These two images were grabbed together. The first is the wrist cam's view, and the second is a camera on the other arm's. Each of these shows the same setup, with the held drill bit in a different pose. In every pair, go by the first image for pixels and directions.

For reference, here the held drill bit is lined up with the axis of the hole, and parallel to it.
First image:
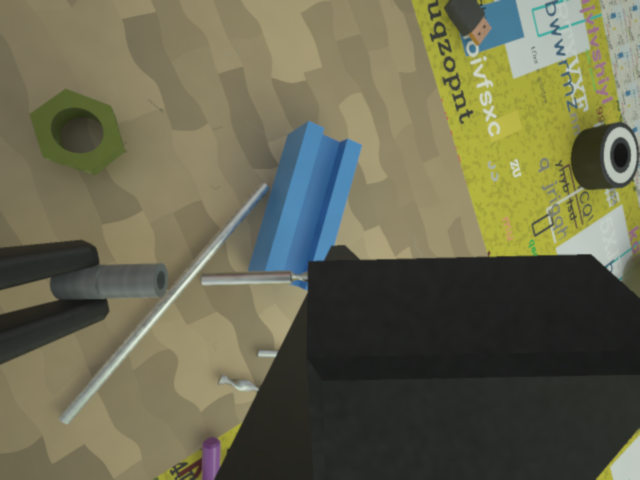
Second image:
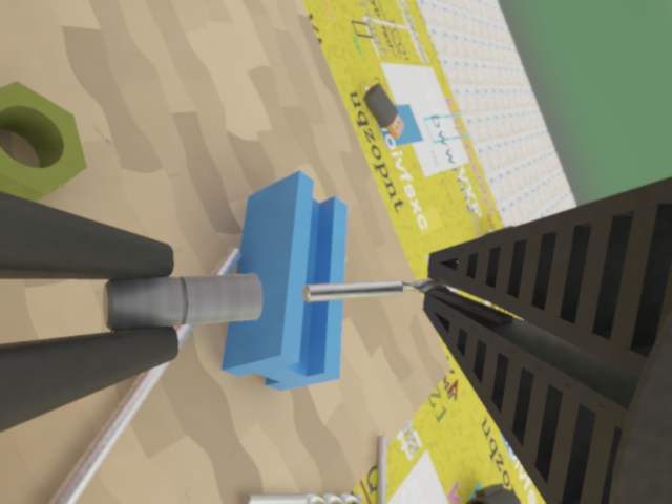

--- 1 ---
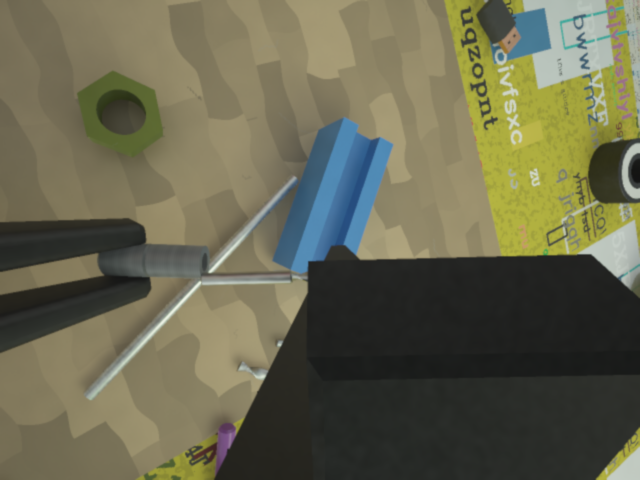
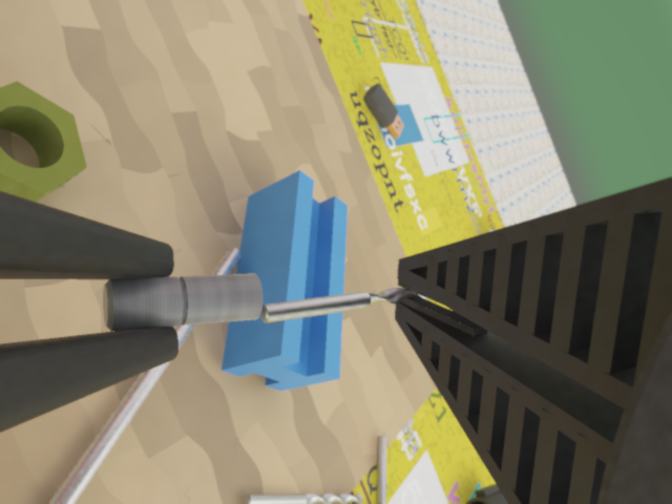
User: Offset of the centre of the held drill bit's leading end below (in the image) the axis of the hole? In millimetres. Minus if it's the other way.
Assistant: 4.9
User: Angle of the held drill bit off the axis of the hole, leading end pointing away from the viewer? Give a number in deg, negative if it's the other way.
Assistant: 1
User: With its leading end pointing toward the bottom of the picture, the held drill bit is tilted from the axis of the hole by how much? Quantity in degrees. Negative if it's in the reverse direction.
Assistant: 3
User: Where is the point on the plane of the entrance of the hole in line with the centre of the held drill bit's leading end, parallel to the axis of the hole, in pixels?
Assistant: (201, 279)

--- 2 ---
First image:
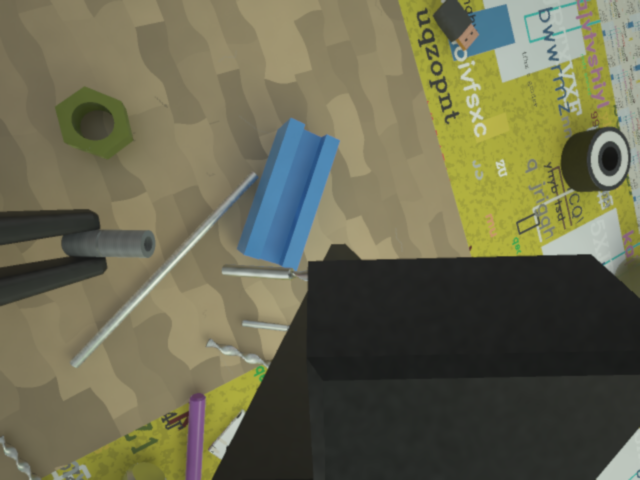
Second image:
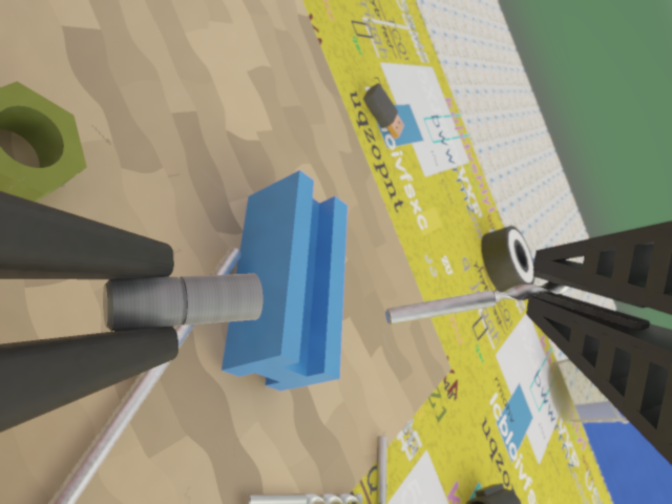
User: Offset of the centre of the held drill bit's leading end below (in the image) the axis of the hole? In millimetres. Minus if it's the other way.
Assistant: 8.1
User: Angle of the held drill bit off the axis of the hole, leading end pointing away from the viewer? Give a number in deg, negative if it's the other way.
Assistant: 21
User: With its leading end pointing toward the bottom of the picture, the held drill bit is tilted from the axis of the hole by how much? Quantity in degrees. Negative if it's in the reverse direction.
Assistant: -1
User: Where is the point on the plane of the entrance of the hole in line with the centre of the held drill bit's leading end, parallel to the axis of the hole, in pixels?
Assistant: (140, 267)
